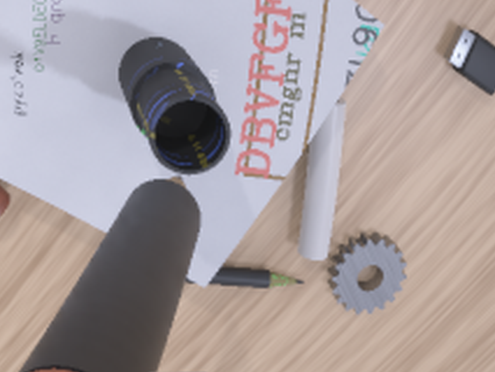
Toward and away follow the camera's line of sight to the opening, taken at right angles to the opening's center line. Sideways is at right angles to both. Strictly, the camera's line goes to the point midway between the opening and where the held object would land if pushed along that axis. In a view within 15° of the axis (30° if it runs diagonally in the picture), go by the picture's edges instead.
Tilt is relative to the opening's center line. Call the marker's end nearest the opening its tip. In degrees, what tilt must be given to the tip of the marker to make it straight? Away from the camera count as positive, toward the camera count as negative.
-14°

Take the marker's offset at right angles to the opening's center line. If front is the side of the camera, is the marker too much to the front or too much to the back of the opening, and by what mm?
Too much to the back, 6.0 mm.

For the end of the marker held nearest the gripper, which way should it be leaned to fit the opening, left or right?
right

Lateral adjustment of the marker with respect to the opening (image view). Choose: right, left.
Right

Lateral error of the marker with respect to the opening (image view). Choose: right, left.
Left
